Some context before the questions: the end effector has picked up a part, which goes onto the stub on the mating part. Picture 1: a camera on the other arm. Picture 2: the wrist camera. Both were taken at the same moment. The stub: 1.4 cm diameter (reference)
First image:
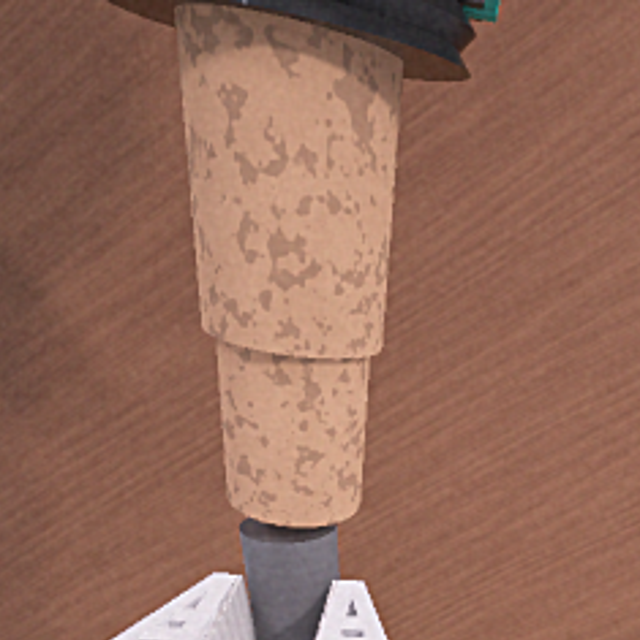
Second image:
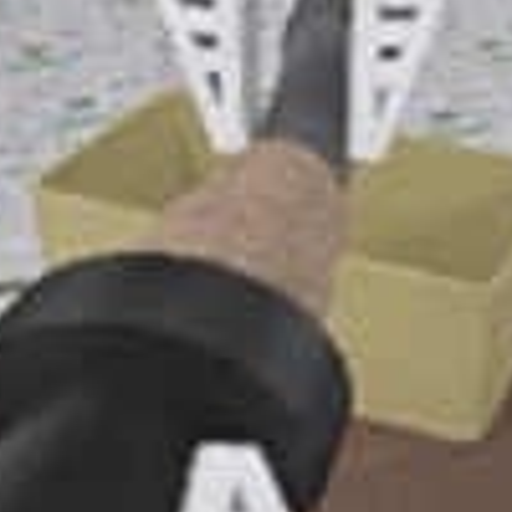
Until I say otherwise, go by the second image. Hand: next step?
Swing the part's tail end 7° right and 2° to the far side, pivoting on its leading end. Move the part 1.2 mm right and 0.6 mm to the near side. Then push it straight on.
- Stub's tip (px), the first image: [288, 524]
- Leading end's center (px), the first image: [295, 499]
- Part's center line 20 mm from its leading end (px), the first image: [295, 348]
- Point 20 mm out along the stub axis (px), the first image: [273, 377]
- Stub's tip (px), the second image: [293, 198]
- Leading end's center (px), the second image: [280, 212]
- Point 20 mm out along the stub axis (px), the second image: [277, 267]
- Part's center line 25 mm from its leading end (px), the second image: [233, 287]
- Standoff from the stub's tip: 3.8 mm
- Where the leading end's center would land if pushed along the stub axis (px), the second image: [283, 200]
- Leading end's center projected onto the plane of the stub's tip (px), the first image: [298, 524]
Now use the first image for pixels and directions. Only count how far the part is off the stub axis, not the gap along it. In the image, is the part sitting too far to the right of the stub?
Yes
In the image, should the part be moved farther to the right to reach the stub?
No
